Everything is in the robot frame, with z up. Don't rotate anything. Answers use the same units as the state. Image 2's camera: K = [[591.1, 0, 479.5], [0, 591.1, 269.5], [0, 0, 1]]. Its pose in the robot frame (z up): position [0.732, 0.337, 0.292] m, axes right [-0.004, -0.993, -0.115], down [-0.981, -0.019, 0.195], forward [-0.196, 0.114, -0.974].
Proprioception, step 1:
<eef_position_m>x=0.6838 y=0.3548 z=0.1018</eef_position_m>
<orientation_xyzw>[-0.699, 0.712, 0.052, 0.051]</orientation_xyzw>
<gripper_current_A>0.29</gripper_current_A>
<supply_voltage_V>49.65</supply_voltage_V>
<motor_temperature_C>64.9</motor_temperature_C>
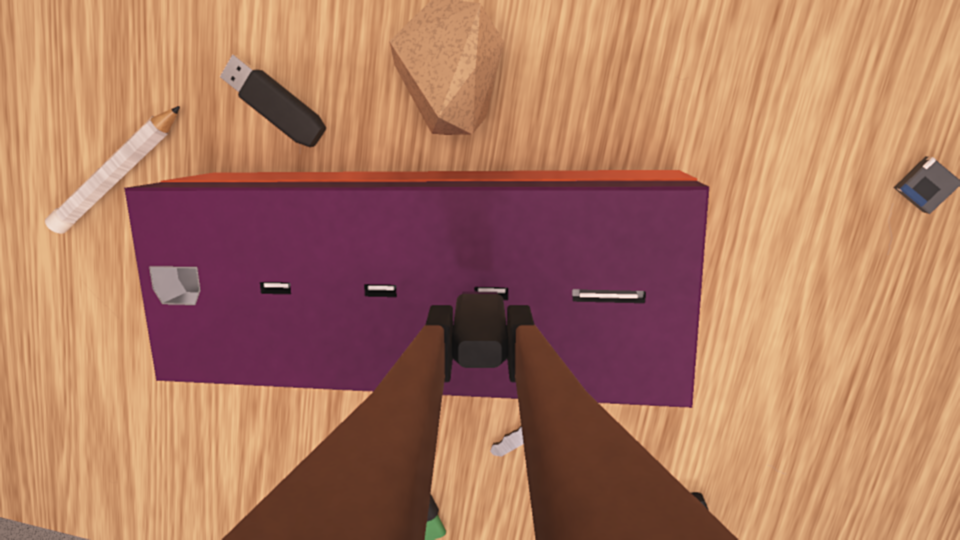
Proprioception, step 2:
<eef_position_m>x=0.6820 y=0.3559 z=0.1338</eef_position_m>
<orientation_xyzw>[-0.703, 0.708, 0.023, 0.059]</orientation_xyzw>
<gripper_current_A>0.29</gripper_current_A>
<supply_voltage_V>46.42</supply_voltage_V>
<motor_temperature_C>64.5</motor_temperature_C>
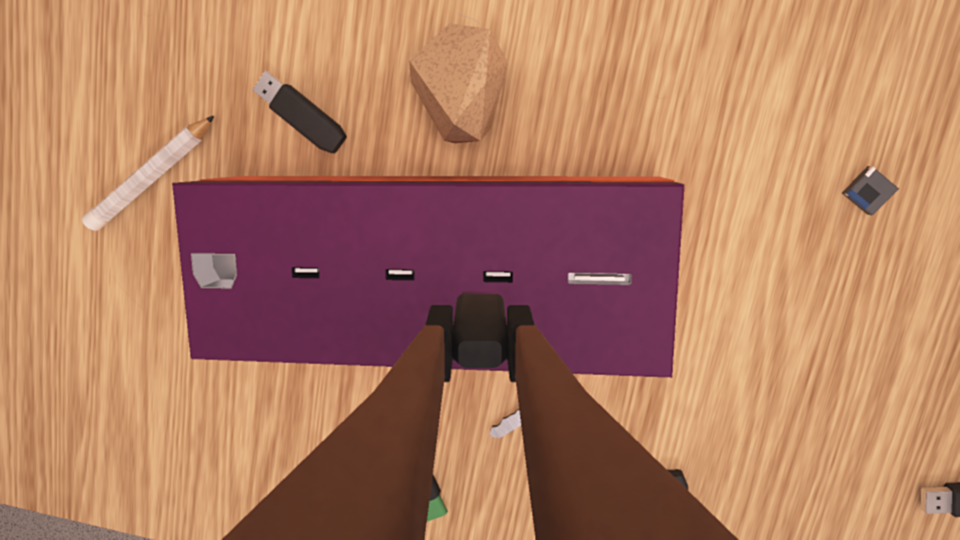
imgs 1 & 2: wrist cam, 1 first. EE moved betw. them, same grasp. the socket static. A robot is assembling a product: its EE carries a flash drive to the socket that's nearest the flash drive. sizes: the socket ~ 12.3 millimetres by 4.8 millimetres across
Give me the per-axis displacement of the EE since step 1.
x=-0.0018 y=0.0011 z=0.0320
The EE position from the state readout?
x=0.6820 y=0.3559 z=0.1338
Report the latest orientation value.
[-0.703, 0.708, 0.023, 0.059]
